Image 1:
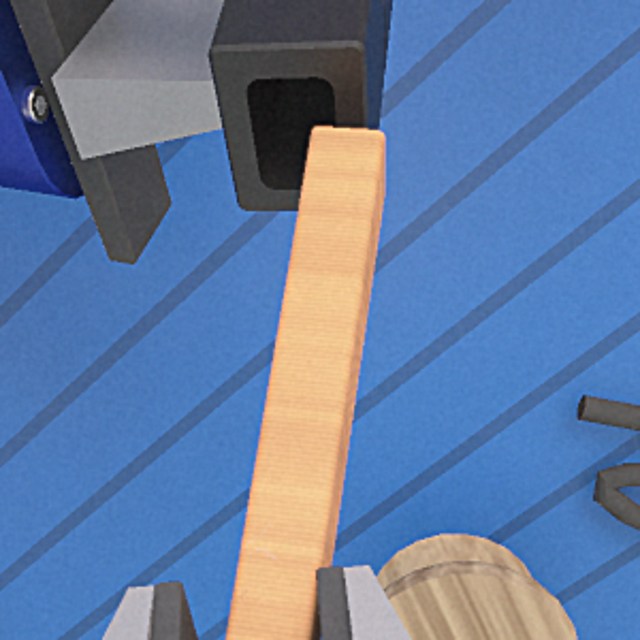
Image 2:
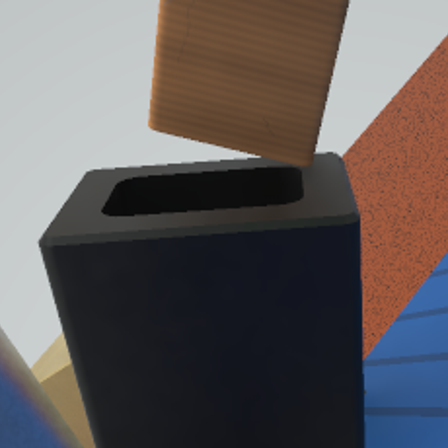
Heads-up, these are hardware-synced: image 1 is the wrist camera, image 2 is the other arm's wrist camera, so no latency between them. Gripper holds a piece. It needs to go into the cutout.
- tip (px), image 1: [349, 166]
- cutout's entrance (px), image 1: [294, 137]
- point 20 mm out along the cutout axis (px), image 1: [268, 278]
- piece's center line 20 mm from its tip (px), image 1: [321, 346]
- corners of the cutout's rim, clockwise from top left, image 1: [243, 79], [333, 76], [340, 189], [261, 190]
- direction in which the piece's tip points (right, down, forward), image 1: [0.15, -0.96, 0.23]
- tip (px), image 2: [234, 133]
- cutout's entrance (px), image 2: [205, 189]
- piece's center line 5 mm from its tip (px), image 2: [247, 54]
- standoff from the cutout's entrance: 0.21 cm
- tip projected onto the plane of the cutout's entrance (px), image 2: [238, 163]
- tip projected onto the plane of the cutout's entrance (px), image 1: [351, 153]
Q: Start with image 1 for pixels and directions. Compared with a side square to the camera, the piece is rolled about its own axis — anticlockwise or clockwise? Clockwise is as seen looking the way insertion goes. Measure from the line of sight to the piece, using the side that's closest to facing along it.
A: anticlockwise
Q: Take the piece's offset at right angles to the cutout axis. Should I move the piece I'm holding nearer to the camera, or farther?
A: I should move it nearer.
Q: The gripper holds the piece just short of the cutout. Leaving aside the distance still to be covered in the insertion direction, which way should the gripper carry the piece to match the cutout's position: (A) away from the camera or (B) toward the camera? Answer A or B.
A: B
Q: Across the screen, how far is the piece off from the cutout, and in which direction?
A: 6.0 mm to the right
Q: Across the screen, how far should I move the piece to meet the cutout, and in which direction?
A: 6.0 mm to the left
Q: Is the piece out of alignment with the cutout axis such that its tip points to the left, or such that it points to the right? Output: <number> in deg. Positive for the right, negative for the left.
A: 0
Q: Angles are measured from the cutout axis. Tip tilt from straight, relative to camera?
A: 17° toward the camera.
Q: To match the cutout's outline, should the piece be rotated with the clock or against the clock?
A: against
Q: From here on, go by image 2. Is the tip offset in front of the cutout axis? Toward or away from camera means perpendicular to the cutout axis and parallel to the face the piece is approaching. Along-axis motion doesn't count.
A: no
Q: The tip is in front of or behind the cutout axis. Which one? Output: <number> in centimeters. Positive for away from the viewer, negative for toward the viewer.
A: 0.55
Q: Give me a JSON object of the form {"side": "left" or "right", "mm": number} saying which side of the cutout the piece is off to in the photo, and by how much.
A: {"side": "right", "mm": 2.4}
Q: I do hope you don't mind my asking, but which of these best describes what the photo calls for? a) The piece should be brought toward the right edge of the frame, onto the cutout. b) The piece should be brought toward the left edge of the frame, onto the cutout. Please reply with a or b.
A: b
